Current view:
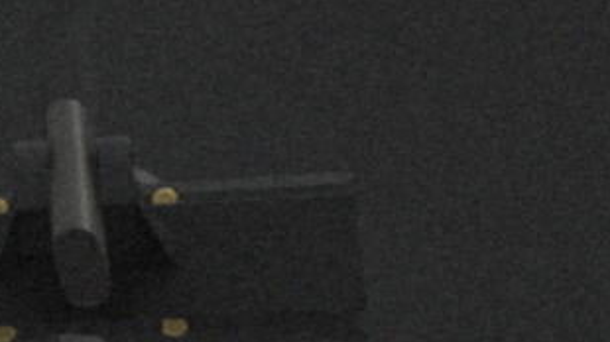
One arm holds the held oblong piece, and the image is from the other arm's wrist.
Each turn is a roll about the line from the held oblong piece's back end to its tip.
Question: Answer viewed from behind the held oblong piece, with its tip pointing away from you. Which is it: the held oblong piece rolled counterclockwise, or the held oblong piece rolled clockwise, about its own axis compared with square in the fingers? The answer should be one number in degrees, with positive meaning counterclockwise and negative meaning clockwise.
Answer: -9.8
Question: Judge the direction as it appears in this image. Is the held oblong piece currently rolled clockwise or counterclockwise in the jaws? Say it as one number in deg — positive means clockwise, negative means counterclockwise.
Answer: -9.8
